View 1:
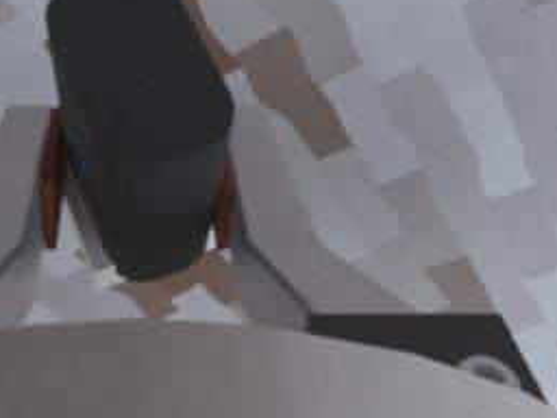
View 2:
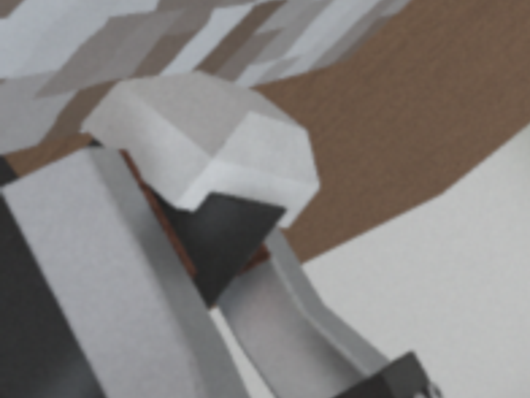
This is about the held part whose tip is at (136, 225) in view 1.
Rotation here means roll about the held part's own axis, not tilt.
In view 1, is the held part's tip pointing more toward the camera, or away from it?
away
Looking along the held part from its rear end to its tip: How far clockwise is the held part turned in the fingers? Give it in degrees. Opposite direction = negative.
-21
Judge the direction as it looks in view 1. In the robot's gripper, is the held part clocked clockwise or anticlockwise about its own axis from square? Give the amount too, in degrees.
anticlockwise, 21°
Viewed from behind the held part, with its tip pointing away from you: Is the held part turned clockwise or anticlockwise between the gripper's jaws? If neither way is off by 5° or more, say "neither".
anticlockwise
